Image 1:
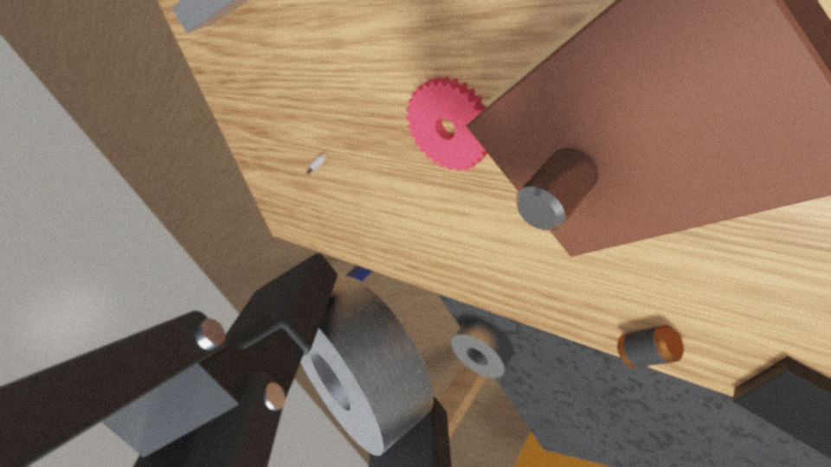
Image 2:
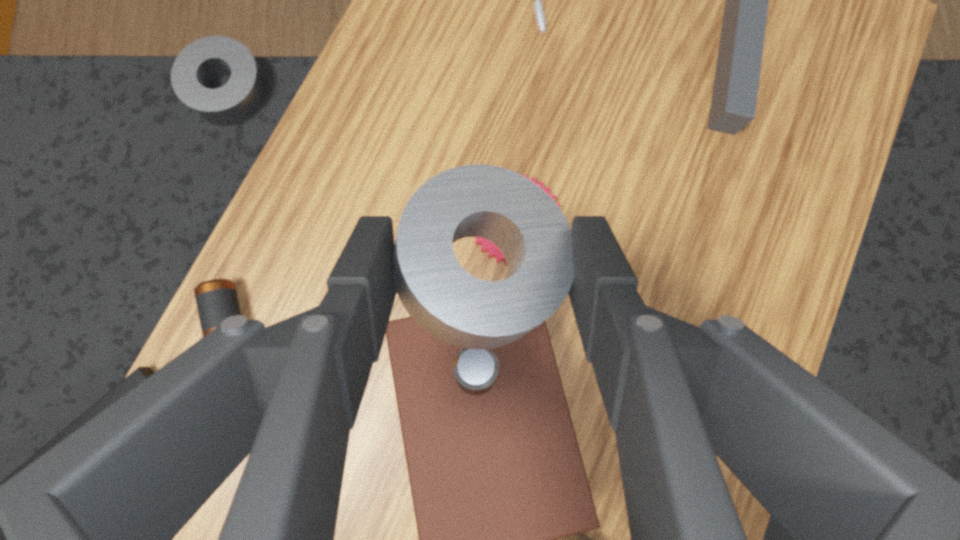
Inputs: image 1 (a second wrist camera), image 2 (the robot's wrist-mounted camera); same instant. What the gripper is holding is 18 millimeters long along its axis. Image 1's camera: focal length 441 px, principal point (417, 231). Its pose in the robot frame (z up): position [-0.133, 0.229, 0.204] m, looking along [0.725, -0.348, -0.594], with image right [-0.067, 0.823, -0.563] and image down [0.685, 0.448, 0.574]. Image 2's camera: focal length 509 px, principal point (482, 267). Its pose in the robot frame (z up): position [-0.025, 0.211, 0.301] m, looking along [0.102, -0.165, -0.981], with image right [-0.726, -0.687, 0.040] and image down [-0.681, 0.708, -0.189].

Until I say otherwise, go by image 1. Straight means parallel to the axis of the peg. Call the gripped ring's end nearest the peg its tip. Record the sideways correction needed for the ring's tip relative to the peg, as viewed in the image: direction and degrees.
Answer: Left, 11°

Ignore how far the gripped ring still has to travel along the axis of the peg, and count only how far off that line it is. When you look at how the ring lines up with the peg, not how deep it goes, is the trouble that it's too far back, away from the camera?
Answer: Yes

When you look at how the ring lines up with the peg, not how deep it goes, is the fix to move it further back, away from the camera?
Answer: No

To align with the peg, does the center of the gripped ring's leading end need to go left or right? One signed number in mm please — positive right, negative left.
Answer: 9.7

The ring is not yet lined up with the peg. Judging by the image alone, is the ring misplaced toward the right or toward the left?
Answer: Toward the left

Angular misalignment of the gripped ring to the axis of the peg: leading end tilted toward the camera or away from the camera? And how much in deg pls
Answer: Away, 6 degrees
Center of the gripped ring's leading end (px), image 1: (379, 345)
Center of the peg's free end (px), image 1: (536, 212)
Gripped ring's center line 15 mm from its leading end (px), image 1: (339, 373)
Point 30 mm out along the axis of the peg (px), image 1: (488, 269)
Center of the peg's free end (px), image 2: (475, 365)
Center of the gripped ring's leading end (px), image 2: (475, 267)
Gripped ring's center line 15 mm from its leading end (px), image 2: (486, 249)
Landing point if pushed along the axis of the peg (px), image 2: (475, 318)
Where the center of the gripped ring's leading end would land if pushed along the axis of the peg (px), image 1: (496, 217)
